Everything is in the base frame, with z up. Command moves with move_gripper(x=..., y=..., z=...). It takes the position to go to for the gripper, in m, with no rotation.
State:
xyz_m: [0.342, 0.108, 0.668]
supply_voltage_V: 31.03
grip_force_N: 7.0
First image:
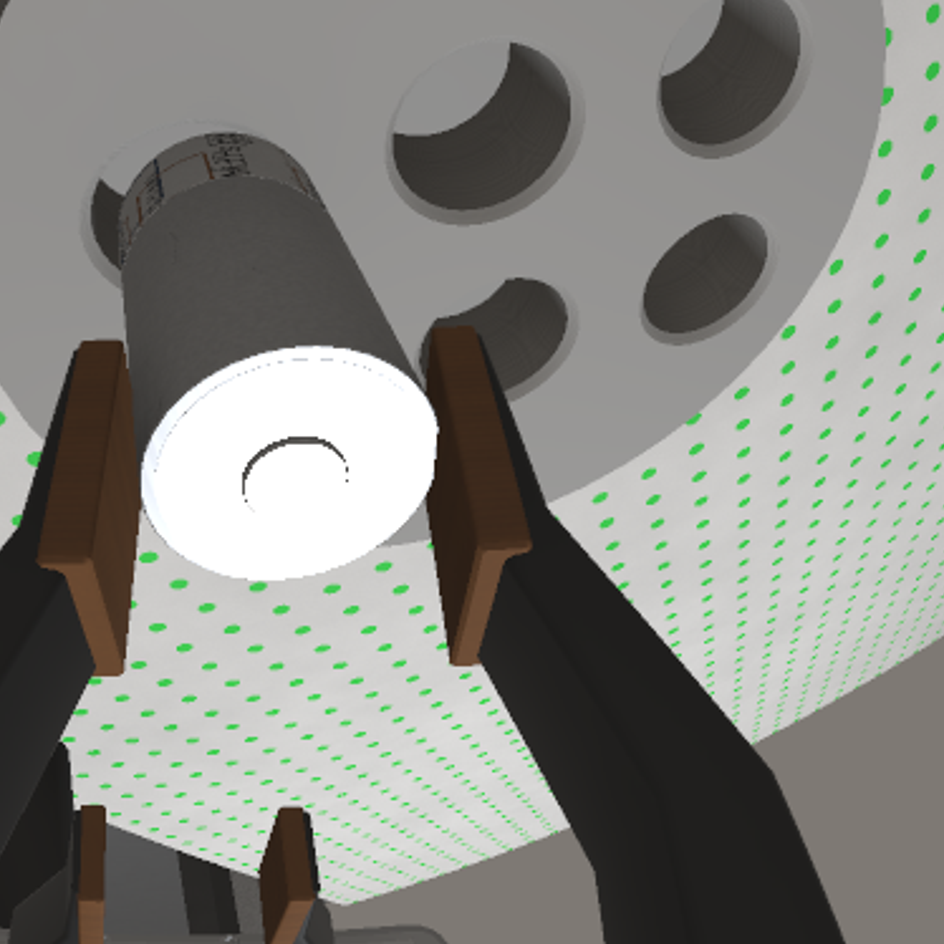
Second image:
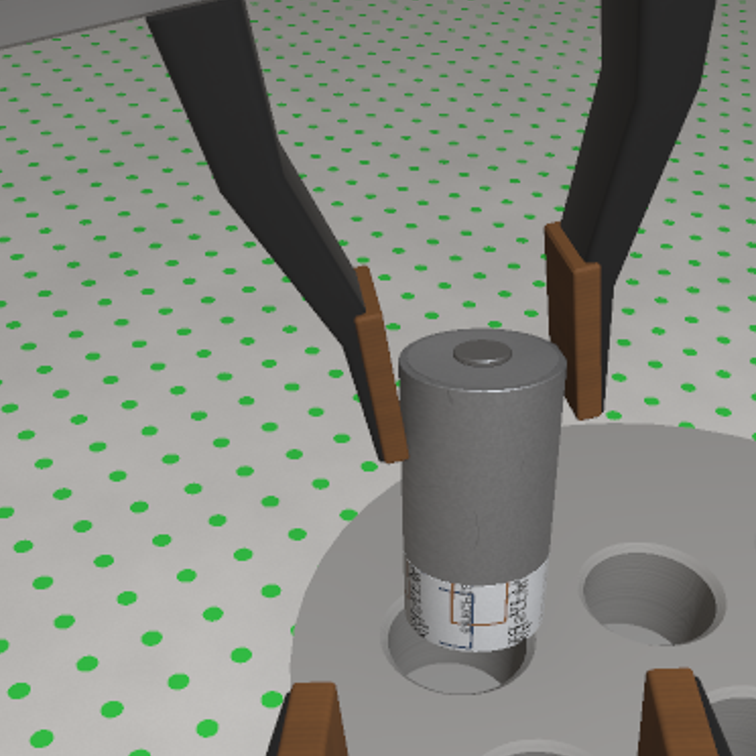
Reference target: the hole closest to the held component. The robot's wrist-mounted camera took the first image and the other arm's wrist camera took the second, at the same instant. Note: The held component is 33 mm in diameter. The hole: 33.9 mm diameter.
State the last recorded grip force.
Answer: 7.0 N

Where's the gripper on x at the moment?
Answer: 0.342 m

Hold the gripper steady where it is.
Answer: move_gripper(x=0.342, y=0.108, z=0.668)
